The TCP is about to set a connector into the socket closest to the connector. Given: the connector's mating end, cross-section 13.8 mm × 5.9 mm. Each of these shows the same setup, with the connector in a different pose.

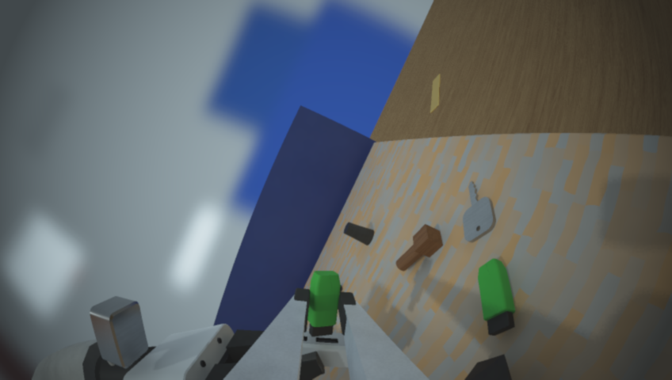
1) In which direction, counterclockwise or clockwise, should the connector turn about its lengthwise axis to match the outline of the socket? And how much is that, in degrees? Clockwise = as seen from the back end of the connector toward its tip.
20.9° clockwise

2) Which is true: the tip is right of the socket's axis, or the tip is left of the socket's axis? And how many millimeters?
4 mm left

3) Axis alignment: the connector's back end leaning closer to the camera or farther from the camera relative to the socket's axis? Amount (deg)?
0.5° closer

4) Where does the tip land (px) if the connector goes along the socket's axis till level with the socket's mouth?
(319,341)

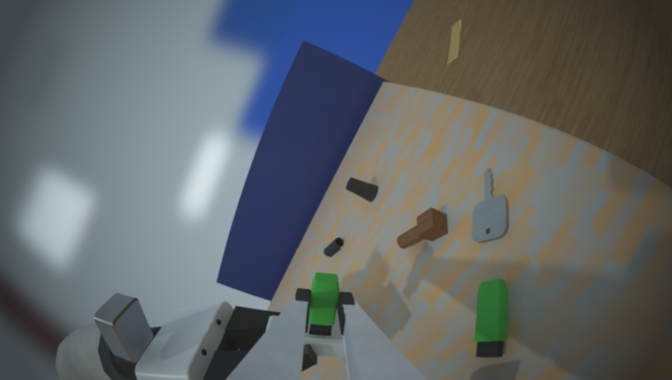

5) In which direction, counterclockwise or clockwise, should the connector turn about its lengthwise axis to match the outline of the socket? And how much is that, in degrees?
0.0°

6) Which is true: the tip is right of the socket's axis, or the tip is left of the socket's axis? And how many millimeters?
0 mm

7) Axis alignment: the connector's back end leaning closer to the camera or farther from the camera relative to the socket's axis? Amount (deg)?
0.0°

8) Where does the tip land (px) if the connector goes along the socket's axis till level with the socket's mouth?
(320,331)

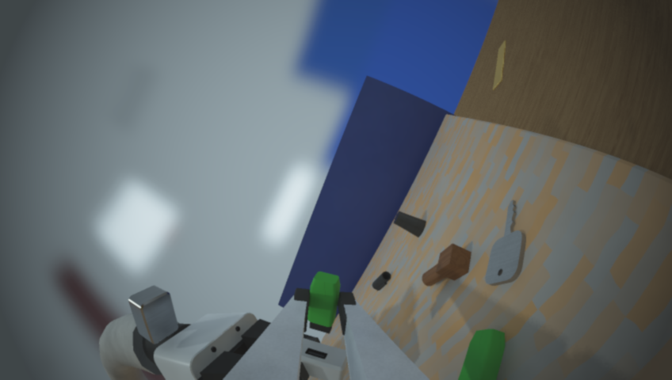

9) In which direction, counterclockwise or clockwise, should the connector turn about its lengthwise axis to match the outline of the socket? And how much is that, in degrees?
2.3° clockwise

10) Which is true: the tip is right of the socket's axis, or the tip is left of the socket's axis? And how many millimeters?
1 mm right

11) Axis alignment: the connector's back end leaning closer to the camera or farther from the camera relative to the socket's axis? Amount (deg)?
5.7° closer

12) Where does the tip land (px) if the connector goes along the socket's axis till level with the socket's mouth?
(318,348)
